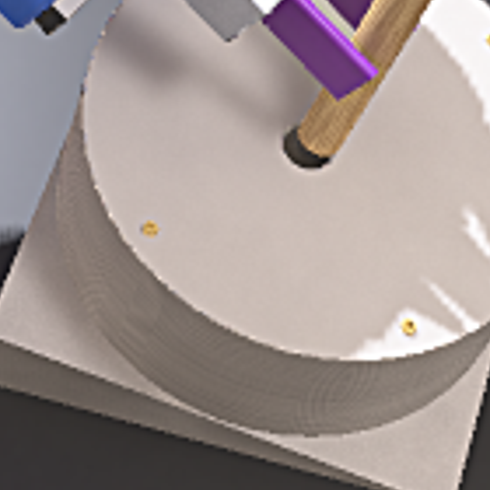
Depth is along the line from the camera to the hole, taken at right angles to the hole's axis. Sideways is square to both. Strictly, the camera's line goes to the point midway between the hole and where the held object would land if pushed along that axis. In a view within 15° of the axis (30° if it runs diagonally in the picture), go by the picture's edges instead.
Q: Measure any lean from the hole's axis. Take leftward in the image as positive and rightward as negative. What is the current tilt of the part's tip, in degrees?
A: 4°
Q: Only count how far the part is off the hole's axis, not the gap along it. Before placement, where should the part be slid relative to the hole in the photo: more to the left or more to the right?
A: It should be slid more to the left.
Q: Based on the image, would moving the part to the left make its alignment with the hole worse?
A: No
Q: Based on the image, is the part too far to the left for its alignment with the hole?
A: No
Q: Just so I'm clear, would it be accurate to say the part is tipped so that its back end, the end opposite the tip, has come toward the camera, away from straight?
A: No
